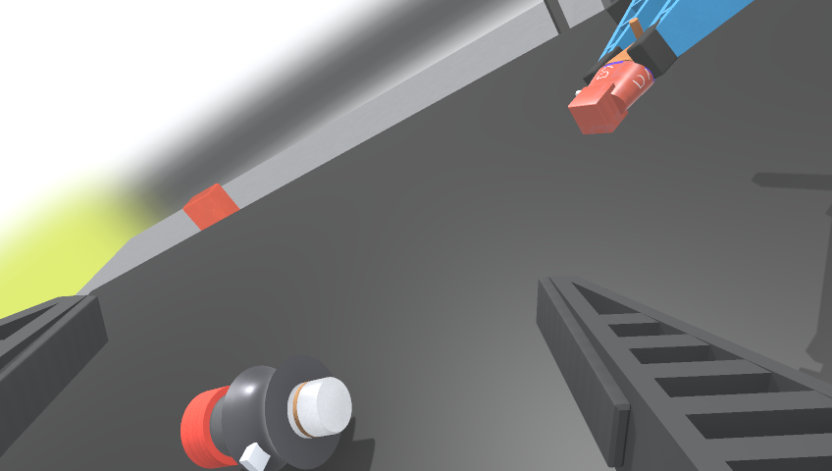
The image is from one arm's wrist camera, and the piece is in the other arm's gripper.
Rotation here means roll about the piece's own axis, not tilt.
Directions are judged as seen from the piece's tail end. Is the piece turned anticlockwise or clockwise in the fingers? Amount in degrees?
Anticlockwise, 17 deg
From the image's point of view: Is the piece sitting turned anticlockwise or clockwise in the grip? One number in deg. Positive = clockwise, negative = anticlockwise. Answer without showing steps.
17
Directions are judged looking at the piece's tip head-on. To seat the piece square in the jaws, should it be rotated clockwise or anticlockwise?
Anticlockwise
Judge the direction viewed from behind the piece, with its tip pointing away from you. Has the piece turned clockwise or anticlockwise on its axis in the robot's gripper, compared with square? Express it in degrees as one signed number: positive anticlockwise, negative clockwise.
17
